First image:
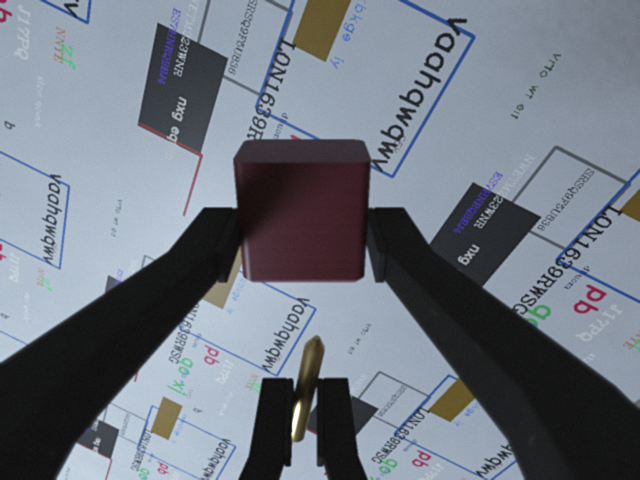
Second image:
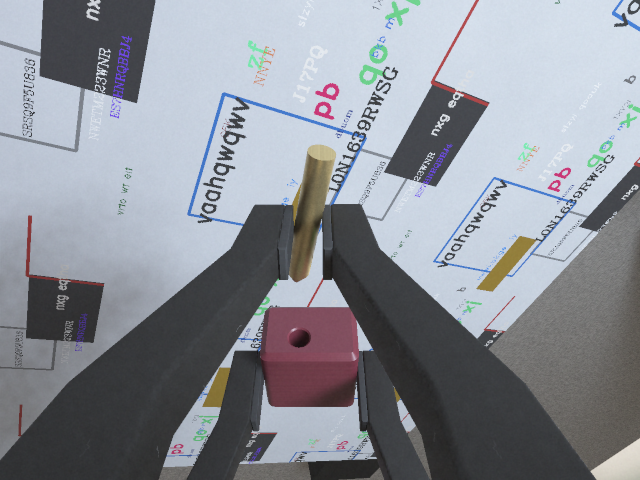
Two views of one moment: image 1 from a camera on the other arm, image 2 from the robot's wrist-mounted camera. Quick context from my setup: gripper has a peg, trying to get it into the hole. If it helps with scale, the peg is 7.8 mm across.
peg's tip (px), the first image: (316, 337)
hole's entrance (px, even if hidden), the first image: (316, 271)
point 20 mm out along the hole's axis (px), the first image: (316, 321)
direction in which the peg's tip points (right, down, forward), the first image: [0.17, -0.88, -0.44]
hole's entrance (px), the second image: (299, 337)
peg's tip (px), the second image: (296, 279)
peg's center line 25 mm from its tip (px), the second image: (307, 225)
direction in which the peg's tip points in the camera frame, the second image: [-0.16, 0.73, 0.66]
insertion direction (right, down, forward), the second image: [0.01, 0.73, 0.68]
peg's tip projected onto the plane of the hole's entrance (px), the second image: (299, 330)
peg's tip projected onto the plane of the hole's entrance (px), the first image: (317, 265)

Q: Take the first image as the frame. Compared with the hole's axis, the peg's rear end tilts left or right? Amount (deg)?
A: 10° left

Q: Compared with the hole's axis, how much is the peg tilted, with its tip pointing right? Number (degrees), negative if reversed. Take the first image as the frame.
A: 10

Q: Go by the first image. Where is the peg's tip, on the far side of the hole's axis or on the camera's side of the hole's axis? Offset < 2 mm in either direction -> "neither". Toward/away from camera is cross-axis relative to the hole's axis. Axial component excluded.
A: far side
